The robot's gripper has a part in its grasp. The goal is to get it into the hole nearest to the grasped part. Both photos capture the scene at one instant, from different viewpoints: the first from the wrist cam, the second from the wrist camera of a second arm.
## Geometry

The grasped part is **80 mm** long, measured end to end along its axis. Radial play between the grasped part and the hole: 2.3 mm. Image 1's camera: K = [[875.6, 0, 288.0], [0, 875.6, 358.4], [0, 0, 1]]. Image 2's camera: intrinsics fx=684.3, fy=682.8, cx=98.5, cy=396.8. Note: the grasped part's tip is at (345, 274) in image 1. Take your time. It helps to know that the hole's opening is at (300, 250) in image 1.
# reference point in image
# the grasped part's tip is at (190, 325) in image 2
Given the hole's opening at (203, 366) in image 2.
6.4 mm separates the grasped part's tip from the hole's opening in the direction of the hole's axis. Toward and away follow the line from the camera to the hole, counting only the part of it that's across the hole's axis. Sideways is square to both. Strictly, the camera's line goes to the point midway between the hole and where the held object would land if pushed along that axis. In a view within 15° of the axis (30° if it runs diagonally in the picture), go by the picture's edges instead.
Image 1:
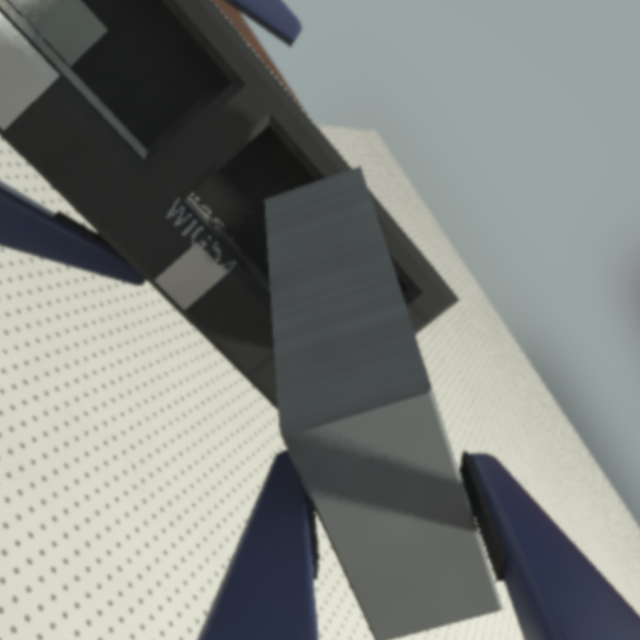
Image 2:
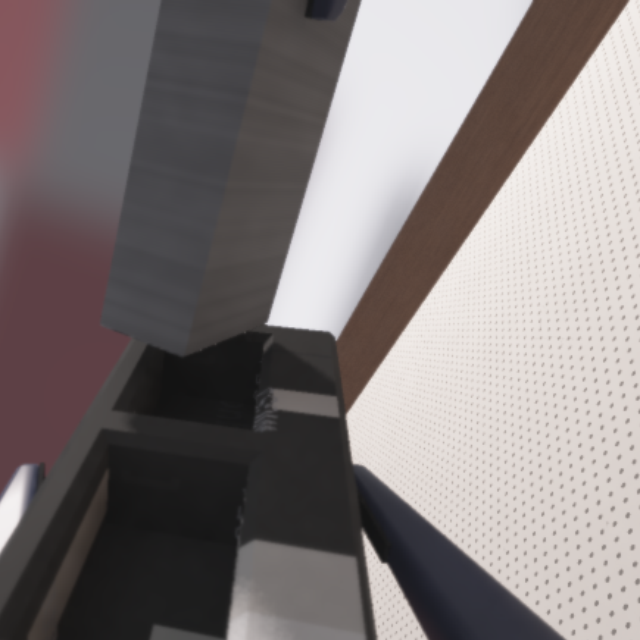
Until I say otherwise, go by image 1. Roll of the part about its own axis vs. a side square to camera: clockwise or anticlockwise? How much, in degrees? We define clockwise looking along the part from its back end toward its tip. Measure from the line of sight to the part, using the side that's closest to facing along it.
anticlockwise, 6 degrees
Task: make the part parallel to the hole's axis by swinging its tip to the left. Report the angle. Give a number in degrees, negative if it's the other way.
+6
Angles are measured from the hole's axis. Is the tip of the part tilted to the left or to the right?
The tip is tilted to the right.
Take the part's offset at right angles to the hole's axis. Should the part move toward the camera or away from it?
toward
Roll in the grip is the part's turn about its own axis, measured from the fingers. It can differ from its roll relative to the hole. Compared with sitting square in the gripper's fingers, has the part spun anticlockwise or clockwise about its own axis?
anticlockwise
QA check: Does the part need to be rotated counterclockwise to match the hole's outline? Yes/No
Yes
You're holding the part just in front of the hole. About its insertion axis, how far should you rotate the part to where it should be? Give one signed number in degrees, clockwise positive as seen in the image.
-20°
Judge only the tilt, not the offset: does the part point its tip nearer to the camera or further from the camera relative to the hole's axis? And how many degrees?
nearer, 7 degrees
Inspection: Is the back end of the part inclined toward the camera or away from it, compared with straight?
The back end is inclined 7° away from the camera.
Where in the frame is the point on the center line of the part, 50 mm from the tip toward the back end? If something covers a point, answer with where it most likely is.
(374, 408)
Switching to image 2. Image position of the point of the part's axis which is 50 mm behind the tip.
(246, 96)
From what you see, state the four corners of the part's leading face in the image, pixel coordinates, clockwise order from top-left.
(102, 326), (196, 301), (264, 324), (182, 357)
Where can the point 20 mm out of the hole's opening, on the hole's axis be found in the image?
(211, 280)
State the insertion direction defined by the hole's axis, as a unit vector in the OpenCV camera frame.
[-0.02, 0.90, 0.44]
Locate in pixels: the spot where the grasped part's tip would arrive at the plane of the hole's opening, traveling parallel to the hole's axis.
(188, 350)
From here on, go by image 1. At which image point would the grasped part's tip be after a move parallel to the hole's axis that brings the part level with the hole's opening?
(340, 265)
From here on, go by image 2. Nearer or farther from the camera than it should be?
farther
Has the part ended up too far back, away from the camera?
Yes
